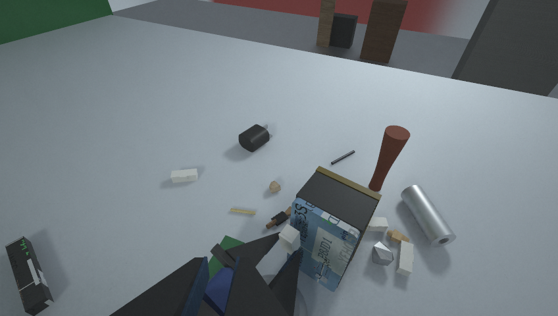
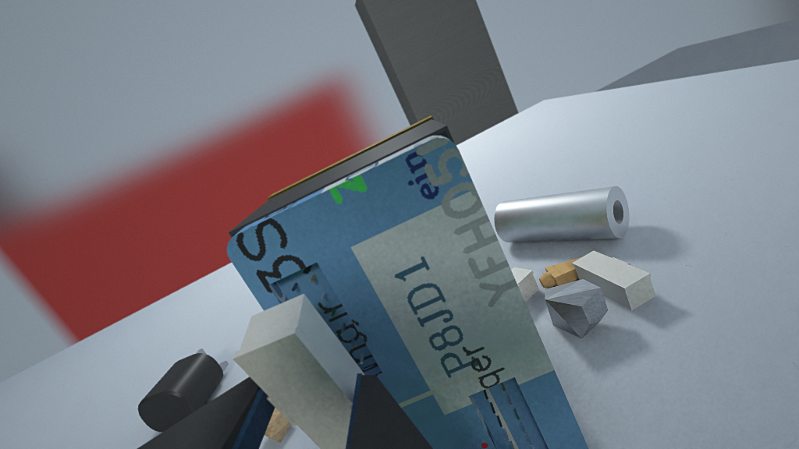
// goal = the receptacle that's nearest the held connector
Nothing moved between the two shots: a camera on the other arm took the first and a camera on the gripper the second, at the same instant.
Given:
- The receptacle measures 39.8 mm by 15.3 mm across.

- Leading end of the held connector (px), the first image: x=294, y=234
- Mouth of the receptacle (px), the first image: x=300, y=228
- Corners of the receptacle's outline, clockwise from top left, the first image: x=295, y=213, x=308, y=220, x=305, y=242, x=293, y=234
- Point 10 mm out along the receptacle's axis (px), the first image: x=295, y=235
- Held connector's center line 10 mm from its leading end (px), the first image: x=288, y=242
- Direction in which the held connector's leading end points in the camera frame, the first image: [0.59, -0.67, 0.44]
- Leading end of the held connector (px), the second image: x=318, y=354
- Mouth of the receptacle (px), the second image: x=327, y=330
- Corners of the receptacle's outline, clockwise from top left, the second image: x=268, y=285, x=316, y=262, x=382, y=372, x=337, y=392
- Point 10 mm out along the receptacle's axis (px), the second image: x=322, y=351
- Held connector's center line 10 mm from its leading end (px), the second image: x=314, y=386
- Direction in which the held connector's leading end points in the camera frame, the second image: [-0.09, -0.47, 0.88]
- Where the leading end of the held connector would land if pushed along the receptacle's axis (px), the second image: x=324, y=333
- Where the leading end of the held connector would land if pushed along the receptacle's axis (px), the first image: x=299, y=227
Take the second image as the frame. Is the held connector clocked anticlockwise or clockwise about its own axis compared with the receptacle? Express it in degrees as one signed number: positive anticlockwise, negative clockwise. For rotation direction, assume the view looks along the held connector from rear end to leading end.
-1
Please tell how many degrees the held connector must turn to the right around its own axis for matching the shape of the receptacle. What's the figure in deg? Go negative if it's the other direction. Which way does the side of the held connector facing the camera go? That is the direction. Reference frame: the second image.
-1
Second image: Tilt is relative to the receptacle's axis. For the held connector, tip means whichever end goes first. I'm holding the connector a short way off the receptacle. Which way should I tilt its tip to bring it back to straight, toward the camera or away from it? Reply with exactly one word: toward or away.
away
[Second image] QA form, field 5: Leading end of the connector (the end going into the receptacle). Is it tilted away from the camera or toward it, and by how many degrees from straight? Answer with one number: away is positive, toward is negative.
-10°
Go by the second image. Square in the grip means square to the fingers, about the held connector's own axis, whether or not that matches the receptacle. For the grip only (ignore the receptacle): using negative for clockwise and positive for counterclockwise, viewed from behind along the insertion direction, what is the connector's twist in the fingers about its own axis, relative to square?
24°
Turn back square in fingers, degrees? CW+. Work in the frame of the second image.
+24°
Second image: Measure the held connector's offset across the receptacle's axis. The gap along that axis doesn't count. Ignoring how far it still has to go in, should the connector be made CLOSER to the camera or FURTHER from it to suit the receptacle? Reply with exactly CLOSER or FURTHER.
CLOSER
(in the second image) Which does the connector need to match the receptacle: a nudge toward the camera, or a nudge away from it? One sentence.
It needs a nudge toward the camera.
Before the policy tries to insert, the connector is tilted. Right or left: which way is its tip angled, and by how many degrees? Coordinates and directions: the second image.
Left, 7 degrees
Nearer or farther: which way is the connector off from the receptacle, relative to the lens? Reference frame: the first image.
Farther
